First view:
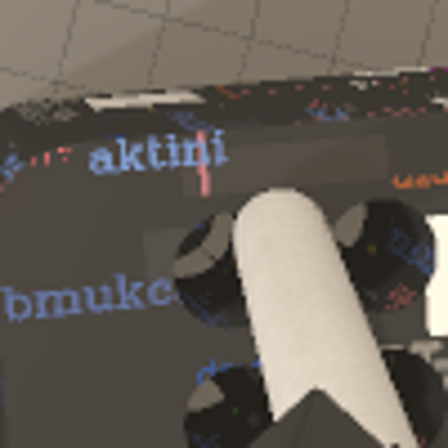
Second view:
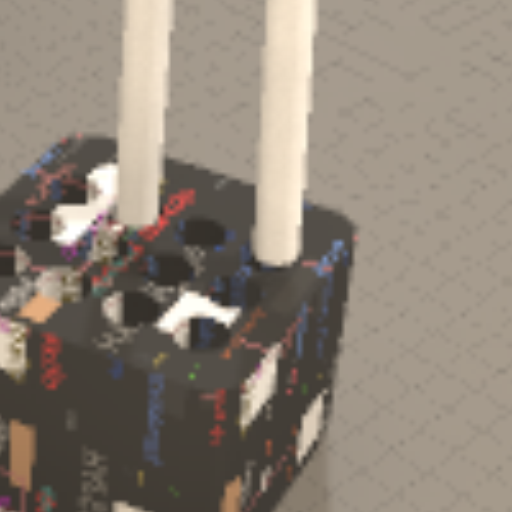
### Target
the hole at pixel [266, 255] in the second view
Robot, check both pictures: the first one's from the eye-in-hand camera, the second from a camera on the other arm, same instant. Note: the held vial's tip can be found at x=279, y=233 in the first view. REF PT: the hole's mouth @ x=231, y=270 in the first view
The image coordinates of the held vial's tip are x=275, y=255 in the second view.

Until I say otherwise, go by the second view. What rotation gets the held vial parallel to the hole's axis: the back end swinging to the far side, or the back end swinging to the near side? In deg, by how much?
7 degrees to the near side
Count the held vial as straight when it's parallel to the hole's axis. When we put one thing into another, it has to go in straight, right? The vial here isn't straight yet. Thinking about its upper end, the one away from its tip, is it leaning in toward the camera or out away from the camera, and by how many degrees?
Out away from the camera, 7 degrees.
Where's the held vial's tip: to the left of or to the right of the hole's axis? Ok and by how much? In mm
1.7 mm right
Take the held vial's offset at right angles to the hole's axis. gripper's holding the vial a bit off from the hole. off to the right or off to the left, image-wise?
to the right
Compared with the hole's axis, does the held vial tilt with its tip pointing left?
no
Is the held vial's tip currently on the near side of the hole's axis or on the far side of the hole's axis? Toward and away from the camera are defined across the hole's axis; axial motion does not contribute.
near side
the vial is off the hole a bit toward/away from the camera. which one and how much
toward, 4.7 mm
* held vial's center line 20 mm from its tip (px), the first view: x=297, y=289
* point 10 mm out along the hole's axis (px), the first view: x=249, y=287
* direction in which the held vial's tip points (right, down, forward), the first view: [-0.14, -0.15, 0.98]
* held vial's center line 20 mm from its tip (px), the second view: x=282, y=153
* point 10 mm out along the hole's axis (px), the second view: x=271, y=209
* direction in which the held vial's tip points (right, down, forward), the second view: [-0.02, 0.94, 0.33]
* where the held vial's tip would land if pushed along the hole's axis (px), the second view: x=274, y=271
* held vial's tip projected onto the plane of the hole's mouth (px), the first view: x=272, y=228
